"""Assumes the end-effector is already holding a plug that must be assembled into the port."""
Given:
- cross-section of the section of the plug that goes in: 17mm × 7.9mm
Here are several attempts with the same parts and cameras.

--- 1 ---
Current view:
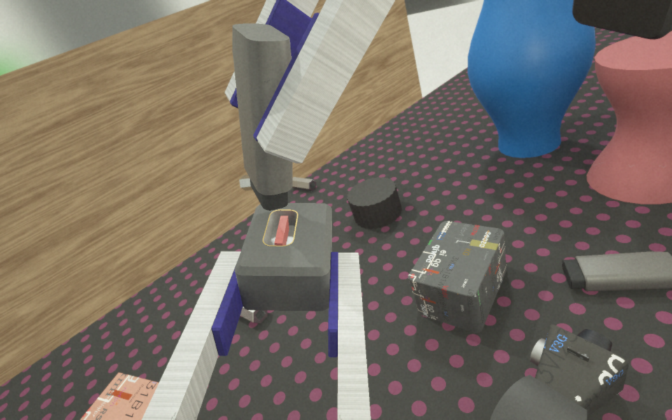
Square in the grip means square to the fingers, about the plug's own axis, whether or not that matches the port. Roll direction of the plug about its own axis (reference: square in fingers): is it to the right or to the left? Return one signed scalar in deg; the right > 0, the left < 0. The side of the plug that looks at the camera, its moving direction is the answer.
0
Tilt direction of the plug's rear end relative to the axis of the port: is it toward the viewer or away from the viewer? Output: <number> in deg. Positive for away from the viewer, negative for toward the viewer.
-3
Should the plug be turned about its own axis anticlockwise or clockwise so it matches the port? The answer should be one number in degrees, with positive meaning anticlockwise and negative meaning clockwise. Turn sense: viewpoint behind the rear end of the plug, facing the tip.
-28
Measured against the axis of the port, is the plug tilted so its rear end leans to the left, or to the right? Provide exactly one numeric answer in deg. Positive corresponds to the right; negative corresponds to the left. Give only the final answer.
3
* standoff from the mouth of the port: 7.4 mm

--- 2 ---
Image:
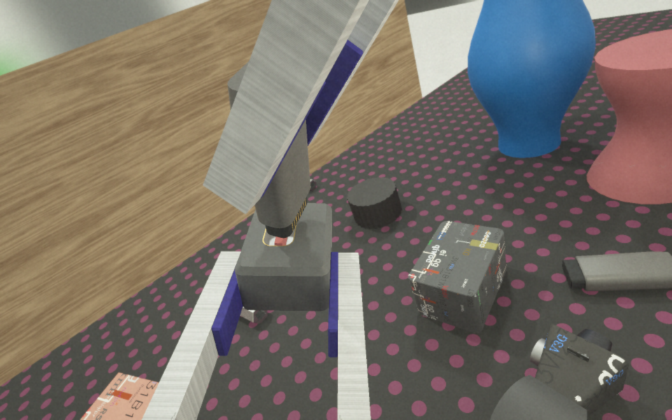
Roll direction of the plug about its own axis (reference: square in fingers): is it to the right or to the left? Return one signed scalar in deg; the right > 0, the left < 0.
0
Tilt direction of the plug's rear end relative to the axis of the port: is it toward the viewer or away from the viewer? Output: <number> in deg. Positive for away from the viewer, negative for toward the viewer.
-13
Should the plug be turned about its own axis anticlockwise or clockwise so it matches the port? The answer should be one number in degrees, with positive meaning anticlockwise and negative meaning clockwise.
17
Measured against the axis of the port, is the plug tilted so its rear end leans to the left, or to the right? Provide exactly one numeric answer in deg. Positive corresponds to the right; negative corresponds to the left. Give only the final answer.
-2
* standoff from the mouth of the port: 3.6 mm

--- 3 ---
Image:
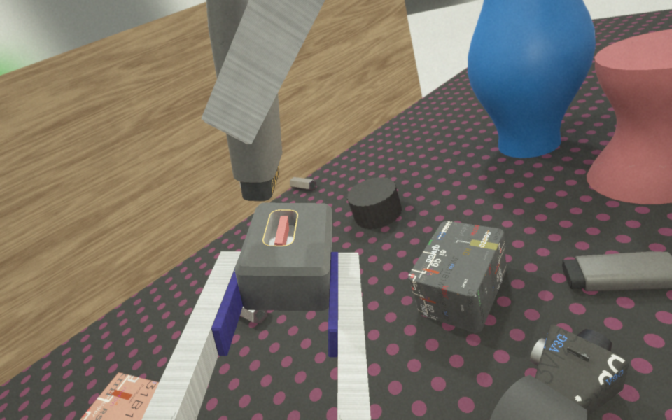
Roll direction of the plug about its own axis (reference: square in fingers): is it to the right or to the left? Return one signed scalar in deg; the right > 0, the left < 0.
-2
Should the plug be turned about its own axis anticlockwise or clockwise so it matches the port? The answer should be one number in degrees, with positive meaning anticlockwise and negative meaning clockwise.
1
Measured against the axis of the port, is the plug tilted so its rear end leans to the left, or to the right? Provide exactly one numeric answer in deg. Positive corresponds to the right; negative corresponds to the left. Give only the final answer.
1
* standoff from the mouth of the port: 15.6 mm

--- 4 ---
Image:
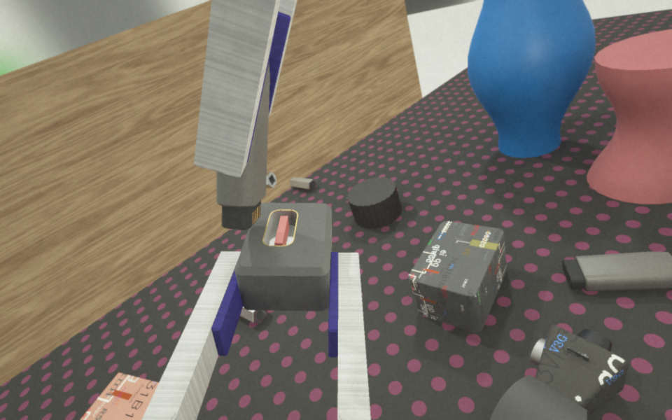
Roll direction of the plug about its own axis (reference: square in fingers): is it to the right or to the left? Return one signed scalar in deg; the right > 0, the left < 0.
-1
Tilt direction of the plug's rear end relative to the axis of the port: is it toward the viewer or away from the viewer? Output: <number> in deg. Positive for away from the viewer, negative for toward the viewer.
20
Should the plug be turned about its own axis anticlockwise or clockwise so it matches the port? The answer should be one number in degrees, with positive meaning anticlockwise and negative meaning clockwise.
0
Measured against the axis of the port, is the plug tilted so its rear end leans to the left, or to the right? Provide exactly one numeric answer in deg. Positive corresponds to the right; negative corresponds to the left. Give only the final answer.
10
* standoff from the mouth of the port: 5.9 mm

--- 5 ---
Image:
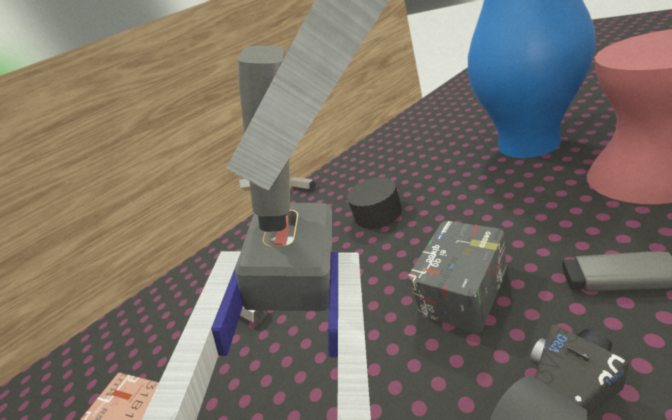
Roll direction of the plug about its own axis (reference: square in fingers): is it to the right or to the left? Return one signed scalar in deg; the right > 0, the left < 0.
7
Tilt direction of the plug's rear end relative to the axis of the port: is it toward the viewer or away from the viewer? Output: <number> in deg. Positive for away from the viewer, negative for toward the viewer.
-1
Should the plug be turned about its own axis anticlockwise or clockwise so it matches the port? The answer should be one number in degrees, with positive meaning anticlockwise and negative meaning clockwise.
-7
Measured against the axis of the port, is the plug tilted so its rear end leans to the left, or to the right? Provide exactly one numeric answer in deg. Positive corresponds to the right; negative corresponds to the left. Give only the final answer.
2
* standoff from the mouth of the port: 3.0 mm
